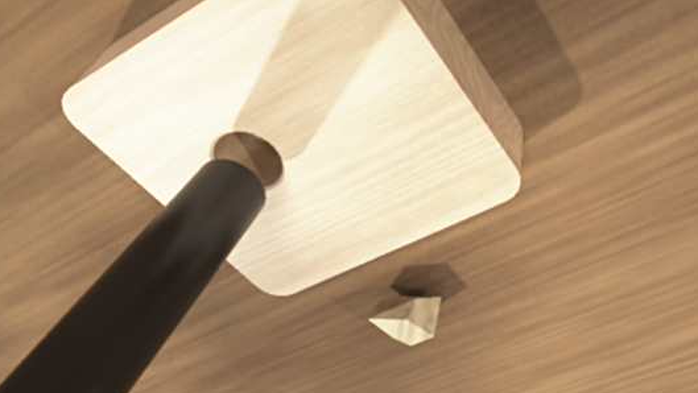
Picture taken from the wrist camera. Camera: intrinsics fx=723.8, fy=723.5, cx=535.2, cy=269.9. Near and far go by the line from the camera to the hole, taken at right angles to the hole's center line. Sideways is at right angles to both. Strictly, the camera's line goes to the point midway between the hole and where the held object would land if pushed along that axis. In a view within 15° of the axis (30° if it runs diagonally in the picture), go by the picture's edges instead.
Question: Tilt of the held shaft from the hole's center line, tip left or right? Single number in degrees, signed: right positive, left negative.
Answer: 7
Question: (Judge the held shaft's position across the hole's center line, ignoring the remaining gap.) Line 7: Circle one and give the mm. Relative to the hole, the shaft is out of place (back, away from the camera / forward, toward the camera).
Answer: Forward, toward the camera, 0.9 mm
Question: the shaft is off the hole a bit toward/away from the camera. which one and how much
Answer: toward, 0.9 mm
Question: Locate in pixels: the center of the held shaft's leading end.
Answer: (231, 189)
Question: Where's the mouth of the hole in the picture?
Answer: (247, 162)
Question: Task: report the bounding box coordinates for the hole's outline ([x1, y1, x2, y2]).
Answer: [212, 133, 282, 189]
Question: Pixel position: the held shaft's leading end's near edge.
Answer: (244, 165)
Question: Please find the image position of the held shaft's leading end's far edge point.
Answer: (220, 211)
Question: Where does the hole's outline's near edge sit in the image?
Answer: (259, 139)
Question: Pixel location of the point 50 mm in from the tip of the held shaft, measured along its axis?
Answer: (108, 339)
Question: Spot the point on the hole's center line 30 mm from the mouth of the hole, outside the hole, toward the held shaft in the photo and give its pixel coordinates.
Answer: (204, 243)
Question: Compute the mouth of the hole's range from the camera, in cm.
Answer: 19.1 cm
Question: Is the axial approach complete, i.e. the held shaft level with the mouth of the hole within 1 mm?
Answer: no
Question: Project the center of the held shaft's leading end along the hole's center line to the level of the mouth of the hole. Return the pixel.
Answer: (247, 159)
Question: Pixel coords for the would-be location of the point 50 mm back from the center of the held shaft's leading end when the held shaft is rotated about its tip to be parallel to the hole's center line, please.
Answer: (142, 356)
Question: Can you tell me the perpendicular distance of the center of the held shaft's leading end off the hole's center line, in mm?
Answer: 0.9 mm
